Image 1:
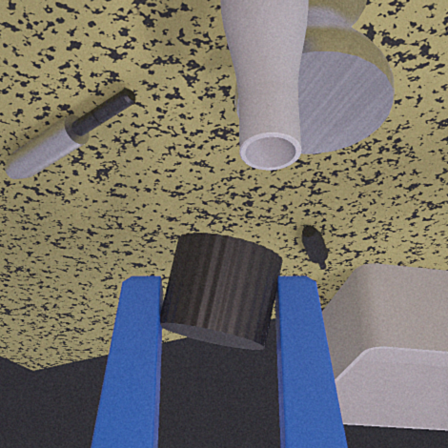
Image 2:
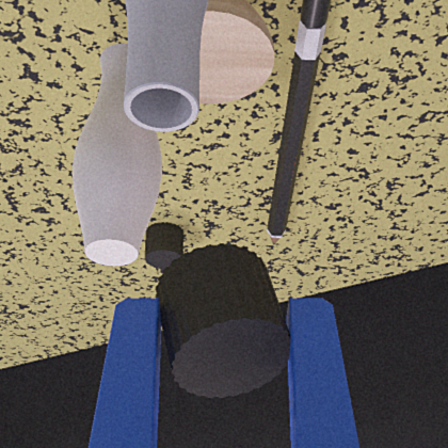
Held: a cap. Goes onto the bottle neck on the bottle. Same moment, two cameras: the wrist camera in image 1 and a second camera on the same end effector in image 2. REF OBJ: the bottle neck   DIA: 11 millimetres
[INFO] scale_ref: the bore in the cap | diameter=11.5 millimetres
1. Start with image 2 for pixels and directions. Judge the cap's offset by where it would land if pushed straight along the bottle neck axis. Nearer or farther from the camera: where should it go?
nearer
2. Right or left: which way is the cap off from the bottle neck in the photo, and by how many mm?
Right, 7.9 mm
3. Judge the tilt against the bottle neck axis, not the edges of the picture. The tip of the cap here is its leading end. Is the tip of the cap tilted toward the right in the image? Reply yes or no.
no
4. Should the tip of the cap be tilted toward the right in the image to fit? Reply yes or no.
yes
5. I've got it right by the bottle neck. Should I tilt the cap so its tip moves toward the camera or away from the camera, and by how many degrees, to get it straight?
Tip toward the camera, 16°
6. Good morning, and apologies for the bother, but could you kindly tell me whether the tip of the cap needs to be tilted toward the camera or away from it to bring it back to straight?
Toward
